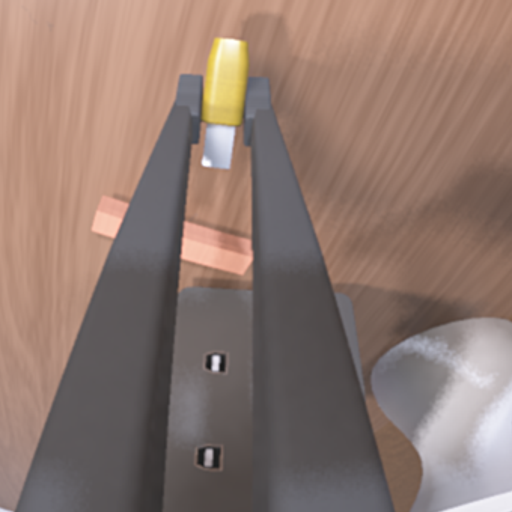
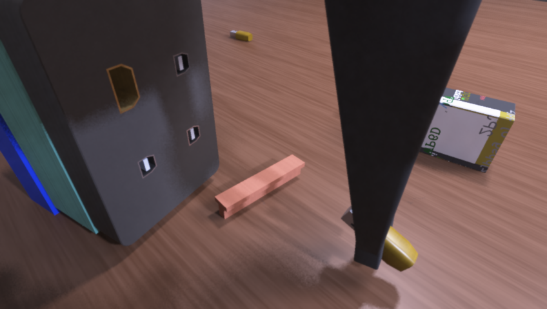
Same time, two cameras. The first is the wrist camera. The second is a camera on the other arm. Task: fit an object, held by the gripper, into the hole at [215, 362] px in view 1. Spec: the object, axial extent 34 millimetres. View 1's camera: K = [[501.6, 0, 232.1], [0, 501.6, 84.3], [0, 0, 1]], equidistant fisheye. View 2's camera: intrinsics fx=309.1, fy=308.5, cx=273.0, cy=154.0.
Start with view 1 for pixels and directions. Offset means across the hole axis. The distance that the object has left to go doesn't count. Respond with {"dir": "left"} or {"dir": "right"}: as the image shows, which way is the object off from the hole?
{"dir": "left"}

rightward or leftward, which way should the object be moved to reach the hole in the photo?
rightward

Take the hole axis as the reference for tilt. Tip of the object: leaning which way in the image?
Left

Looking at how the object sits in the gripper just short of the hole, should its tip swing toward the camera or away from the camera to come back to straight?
Its tip should swing 24° away from the camera.

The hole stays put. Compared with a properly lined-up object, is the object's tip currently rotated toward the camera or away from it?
The tip is rotated 24° toward the camera.

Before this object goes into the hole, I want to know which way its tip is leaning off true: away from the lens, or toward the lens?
Toward the lens

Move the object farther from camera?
No
